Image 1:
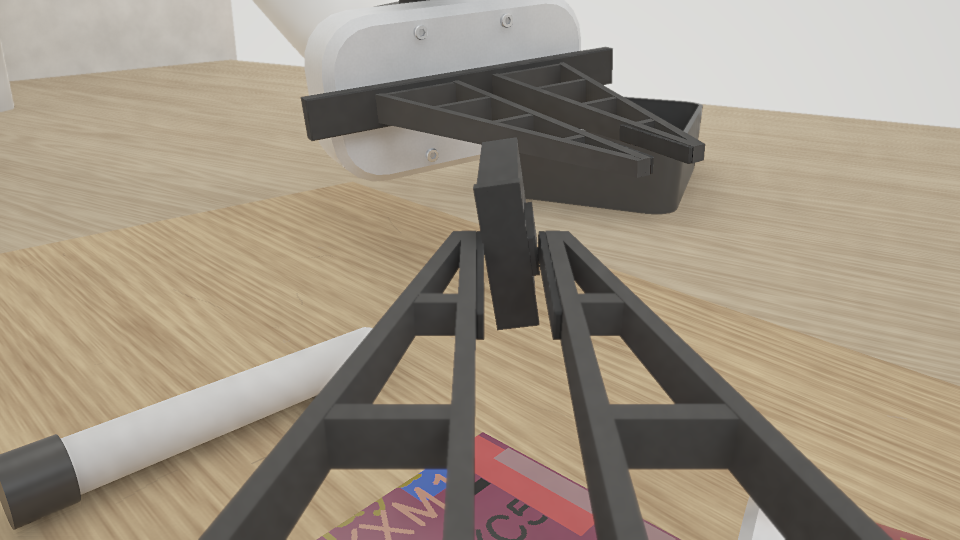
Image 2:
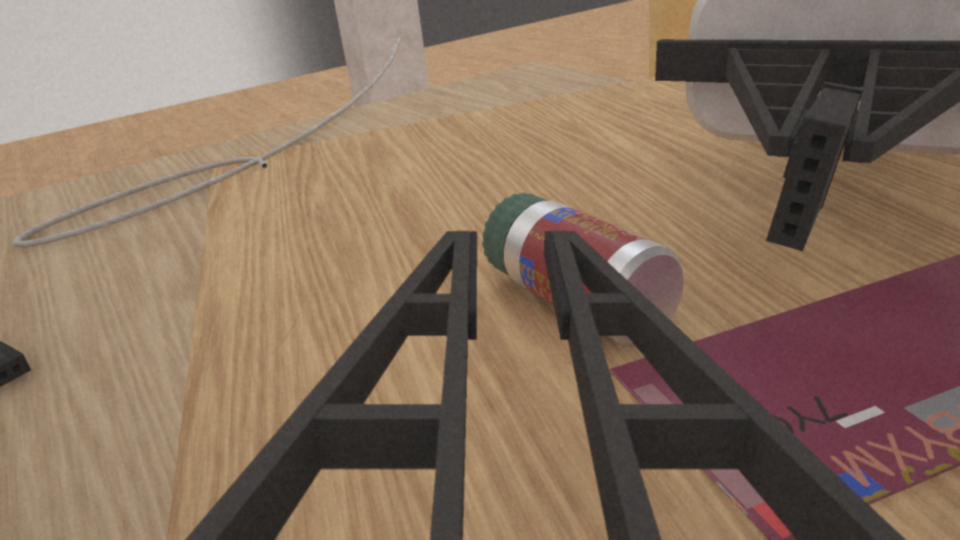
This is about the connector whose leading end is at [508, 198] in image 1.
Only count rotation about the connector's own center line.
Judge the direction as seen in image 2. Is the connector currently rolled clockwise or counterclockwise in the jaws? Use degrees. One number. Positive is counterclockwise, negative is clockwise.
-9
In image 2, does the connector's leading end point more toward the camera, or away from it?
Toward
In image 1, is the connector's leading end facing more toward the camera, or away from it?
Away
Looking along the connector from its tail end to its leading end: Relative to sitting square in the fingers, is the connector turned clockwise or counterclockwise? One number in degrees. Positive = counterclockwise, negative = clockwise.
9
